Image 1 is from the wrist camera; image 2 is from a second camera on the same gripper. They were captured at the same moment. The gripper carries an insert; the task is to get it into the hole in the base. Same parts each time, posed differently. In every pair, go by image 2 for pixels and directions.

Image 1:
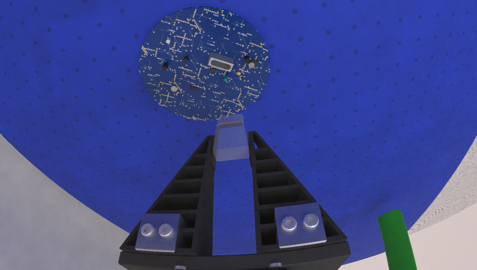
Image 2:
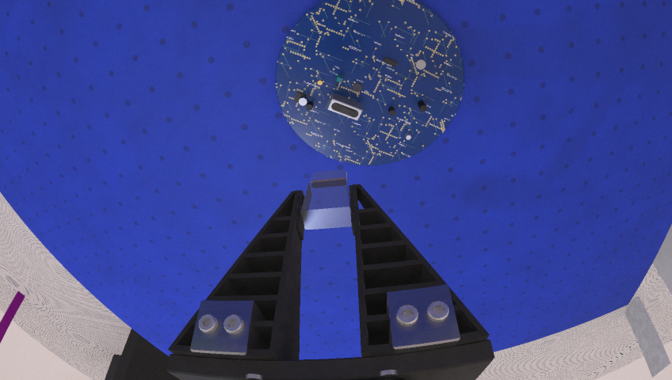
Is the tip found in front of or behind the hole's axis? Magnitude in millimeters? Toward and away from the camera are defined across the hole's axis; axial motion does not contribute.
Behind, 1.2 mm

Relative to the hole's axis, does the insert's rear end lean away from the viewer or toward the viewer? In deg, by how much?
0 degrees

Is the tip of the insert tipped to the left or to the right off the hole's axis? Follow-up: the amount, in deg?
0 degrees
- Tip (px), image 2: [329, 173]
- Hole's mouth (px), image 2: [345, 110]
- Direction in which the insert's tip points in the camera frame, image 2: [0.02, -0.61, 0.79]
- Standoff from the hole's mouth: 69.3 mm

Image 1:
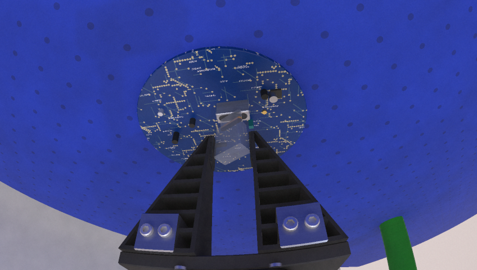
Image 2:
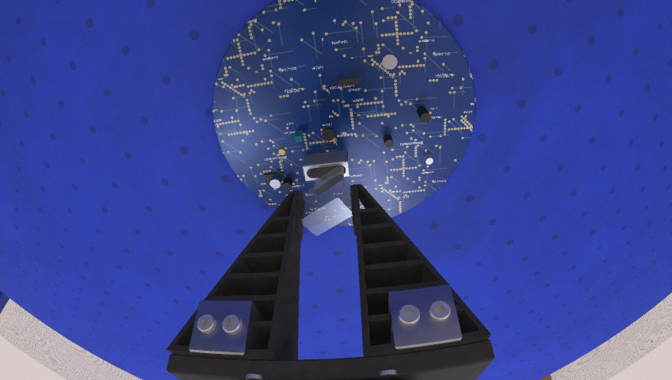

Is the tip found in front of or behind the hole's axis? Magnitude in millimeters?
Behind, 1.6 mm

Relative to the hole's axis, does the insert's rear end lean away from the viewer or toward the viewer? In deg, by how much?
0 degrees

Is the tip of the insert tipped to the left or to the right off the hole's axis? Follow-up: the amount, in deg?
Right, 1 degree
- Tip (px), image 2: [329, 175]
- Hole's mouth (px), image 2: [326, 171]
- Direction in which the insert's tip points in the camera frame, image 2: [0.02, -0.58, 0.82]
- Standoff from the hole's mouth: 0.3 mm

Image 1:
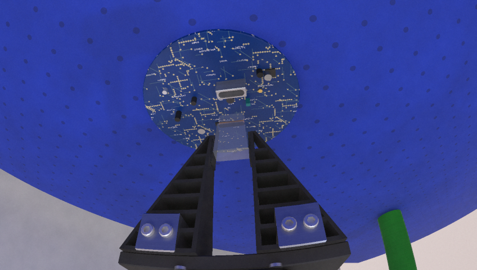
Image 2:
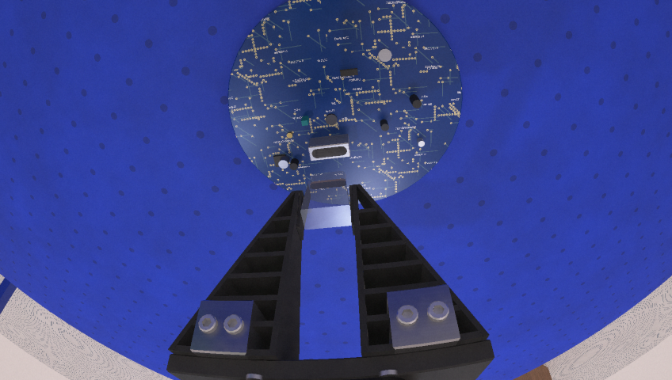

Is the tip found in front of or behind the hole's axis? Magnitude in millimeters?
0.0 mm

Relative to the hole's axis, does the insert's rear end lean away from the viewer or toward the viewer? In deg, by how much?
0 degrees

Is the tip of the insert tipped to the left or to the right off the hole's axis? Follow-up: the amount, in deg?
0 degrees
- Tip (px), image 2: [328, 175]
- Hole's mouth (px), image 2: [329, 152]
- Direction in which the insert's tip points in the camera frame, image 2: [0.00, -0.58, 0.82]
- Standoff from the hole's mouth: 22.0 mm
